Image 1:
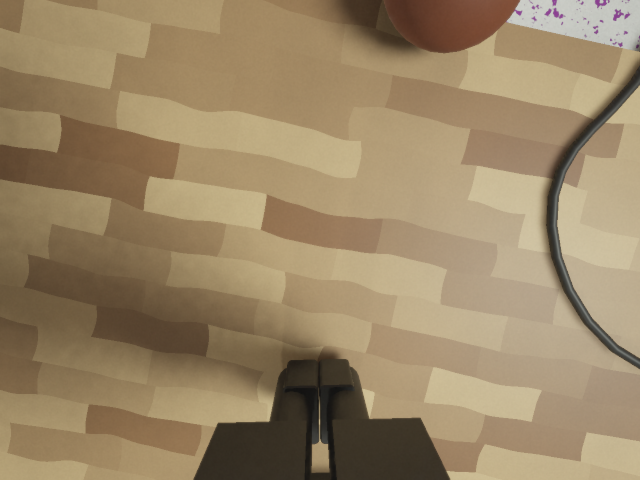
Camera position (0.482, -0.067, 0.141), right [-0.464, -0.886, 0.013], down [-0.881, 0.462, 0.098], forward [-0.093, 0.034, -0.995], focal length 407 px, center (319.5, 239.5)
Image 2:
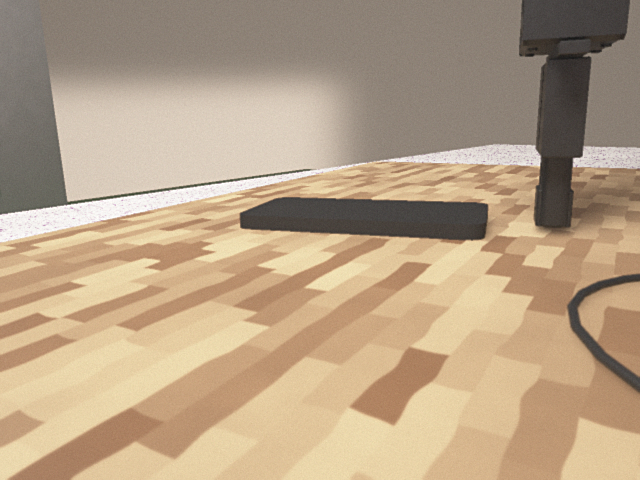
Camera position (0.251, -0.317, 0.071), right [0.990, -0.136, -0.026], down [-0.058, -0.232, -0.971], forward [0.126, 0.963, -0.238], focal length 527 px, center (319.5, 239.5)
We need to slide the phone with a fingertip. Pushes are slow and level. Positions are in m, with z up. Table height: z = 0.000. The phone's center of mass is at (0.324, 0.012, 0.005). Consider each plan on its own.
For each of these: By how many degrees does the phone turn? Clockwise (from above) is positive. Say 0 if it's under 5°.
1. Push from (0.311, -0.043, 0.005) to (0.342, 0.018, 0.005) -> -31
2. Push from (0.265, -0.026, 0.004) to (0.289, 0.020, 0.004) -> 24
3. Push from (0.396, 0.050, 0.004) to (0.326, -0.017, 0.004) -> 41
